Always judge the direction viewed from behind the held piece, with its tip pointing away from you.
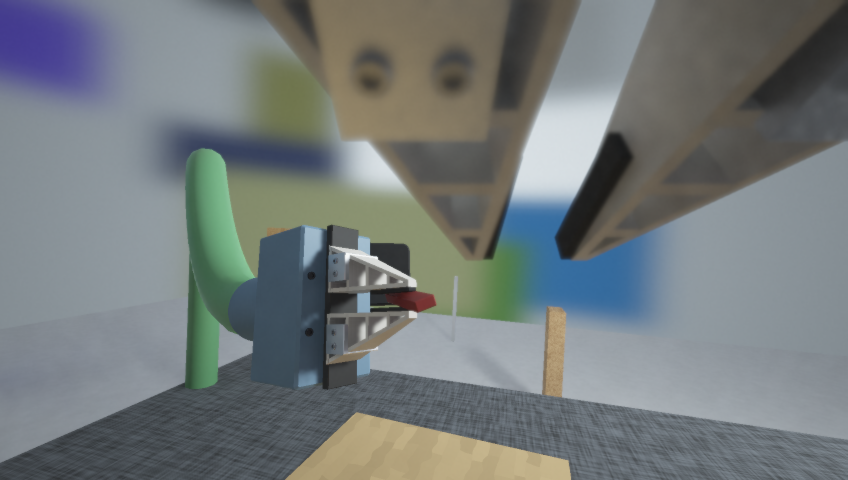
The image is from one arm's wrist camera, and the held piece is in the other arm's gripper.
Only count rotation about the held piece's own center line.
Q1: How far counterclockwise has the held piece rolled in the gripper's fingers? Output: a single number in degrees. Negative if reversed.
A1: -19
